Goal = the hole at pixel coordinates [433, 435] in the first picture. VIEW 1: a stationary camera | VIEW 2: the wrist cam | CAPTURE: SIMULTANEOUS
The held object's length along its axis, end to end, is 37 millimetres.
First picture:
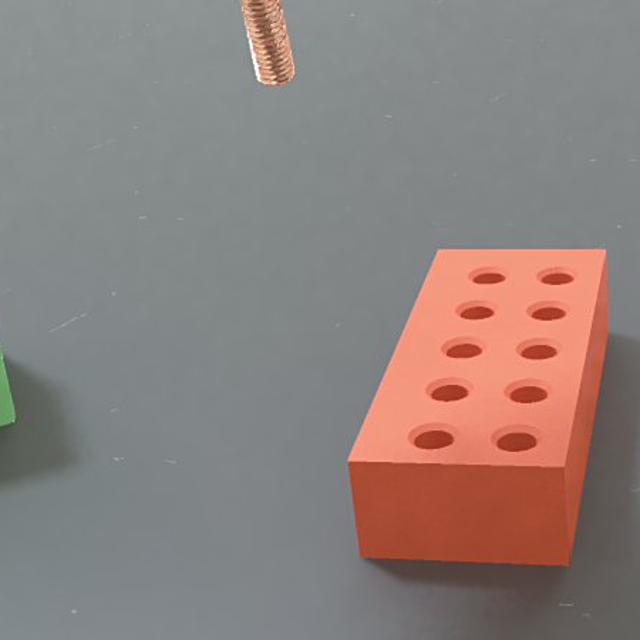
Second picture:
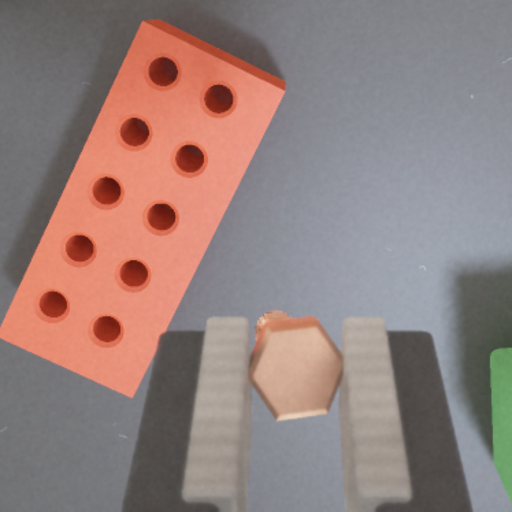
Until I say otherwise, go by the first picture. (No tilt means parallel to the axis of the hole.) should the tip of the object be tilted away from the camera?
no
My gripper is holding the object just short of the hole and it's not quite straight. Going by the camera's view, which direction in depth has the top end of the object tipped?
Toward the camera
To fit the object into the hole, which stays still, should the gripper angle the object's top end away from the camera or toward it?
Angle the top end 19 degrees away from the camera.
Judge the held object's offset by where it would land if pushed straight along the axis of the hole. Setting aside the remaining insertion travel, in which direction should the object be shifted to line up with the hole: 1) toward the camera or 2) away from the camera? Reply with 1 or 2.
1
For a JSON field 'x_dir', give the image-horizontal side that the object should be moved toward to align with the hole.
right
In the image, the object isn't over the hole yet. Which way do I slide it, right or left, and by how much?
Right, 23.9 mm
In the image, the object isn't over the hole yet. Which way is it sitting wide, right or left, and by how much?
Left, 23.9 mm
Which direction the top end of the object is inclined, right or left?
It is inclined to the left.
